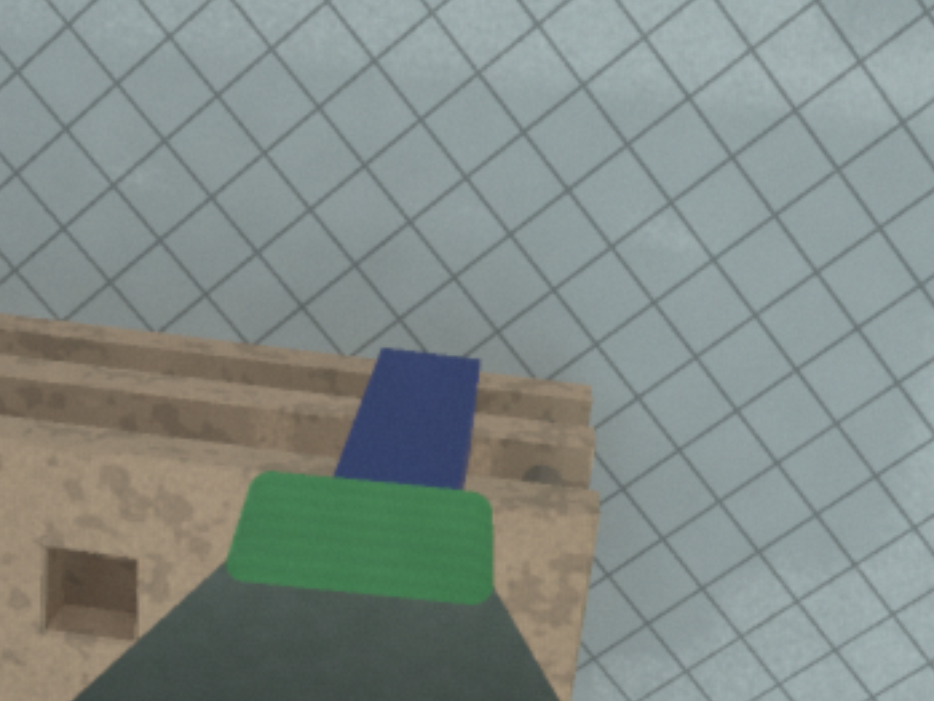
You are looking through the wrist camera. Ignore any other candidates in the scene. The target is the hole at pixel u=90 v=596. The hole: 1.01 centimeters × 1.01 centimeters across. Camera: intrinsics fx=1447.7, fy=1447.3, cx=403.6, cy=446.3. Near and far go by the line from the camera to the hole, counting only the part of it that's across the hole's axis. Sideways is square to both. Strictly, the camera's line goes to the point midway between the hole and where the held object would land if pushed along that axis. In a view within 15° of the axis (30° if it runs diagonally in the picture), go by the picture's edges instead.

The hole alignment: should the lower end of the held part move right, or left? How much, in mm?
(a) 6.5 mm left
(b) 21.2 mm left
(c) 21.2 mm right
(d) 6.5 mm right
b
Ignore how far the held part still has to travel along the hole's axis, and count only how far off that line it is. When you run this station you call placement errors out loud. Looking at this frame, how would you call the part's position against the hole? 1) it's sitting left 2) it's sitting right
2
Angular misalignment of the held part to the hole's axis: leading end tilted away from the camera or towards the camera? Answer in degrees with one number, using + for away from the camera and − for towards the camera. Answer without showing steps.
-3
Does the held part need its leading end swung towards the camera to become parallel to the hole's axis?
No
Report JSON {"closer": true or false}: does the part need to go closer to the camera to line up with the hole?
{"closer": false}
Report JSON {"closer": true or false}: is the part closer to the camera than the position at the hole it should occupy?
{"closer": true}
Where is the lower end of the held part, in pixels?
(426, 399)
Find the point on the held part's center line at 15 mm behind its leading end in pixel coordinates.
(411, 458)
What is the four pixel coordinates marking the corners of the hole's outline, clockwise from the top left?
(45, 548), (136, 560), (134, 643), (44, 631)
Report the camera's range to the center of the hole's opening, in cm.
16.2 cm
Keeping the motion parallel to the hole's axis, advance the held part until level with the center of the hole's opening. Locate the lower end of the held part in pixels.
(428, 393)
